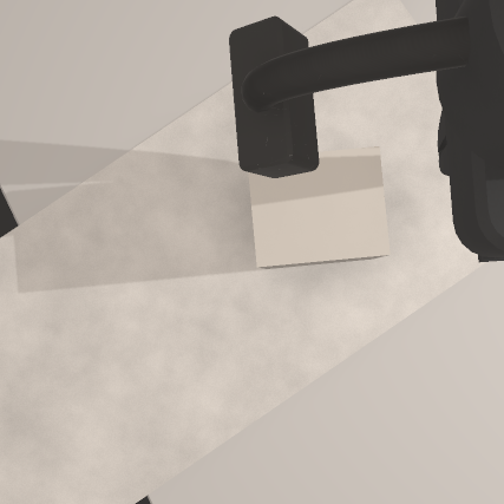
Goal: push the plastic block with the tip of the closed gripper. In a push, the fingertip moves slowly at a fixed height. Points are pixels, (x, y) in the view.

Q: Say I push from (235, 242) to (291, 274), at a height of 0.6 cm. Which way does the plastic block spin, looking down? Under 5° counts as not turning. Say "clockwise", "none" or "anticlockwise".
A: anticlockwise
